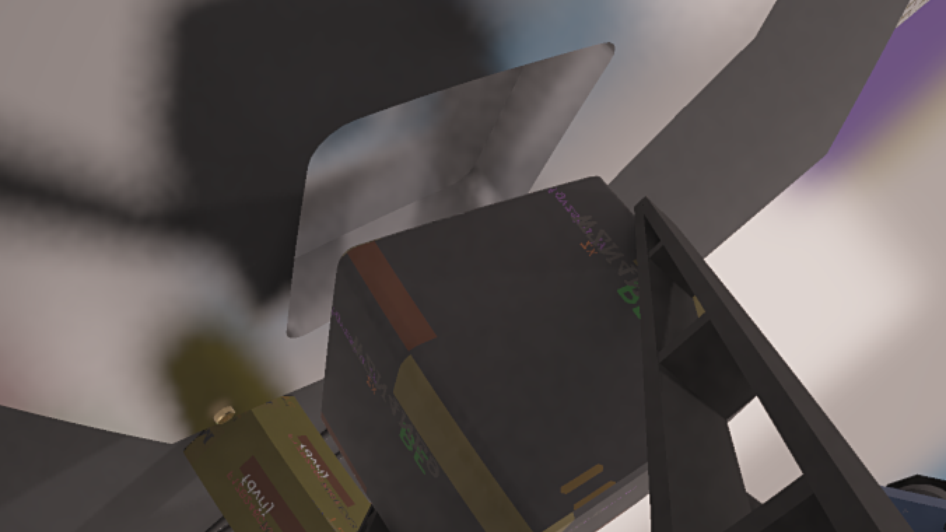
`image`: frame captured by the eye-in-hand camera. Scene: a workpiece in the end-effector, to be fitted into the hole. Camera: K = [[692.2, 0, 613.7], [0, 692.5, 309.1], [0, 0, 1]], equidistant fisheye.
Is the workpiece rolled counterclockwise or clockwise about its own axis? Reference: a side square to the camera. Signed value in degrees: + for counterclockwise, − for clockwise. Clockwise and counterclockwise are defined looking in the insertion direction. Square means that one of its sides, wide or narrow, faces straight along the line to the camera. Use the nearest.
-30.9
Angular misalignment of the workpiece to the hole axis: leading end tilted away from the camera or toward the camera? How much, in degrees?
away, 10.7°
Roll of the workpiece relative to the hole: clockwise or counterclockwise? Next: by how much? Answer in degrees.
clockwise, 2.3°
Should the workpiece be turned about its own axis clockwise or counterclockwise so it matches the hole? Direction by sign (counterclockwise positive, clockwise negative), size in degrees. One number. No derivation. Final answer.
2.3
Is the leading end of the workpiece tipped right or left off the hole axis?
right
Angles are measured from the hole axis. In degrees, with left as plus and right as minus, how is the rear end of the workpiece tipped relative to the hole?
+2.0°
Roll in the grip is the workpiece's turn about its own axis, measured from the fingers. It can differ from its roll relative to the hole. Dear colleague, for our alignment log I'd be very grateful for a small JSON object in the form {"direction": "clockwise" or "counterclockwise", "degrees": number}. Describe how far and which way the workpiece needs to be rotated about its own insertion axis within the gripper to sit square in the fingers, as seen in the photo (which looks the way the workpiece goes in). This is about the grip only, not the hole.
{"direction": "clockwise", "degrees": 29.8}
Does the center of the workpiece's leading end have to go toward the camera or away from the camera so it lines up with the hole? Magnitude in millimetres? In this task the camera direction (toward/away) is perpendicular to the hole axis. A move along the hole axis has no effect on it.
toward, 14.3 mm
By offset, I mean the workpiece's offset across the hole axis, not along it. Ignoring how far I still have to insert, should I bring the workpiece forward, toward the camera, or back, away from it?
I should bring it forward.
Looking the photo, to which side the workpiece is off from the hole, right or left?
Left
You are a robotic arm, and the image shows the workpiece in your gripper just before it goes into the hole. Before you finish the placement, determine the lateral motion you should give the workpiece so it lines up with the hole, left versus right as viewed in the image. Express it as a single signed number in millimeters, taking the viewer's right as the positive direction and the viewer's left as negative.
+9.8 mm
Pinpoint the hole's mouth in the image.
(441, 194)
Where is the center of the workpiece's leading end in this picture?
(450, 300)
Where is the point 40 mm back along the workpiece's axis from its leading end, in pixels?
(583, 483)
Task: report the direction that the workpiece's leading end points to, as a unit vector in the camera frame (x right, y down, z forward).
[-0.60, -0.75, 0.28]
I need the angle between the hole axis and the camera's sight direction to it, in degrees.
68.1°
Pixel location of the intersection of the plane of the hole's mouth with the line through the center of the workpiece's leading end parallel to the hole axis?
(414, 252)
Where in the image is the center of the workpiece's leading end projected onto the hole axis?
(482, 247)
